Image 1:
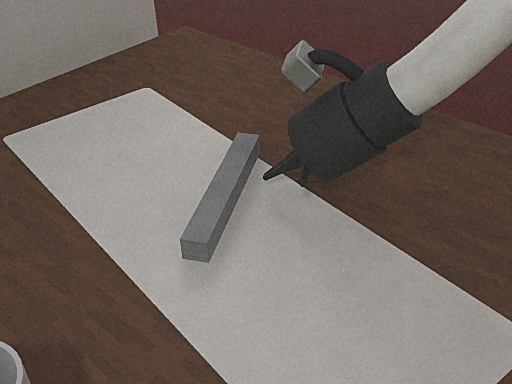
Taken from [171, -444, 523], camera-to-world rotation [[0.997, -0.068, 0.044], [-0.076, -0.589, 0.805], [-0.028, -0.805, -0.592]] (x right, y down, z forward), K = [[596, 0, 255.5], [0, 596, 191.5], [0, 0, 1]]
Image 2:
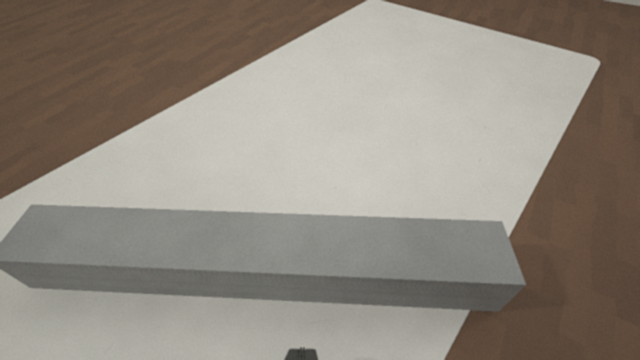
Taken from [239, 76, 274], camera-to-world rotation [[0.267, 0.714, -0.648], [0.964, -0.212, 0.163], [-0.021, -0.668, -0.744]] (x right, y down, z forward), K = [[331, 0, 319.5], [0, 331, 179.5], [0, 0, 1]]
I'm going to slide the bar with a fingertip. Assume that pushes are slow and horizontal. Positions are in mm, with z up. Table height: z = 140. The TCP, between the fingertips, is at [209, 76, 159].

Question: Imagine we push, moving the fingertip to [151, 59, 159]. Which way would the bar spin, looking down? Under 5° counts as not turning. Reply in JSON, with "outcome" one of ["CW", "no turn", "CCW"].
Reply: {"outcome": "no turn"}

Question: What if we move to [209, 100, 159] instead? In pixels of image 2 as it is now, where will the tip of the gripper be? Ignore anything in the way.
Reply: [373, 332]

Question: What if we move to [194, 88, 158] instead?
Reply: [326, 300]

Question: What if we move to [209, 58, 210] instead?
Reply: [199, 308]
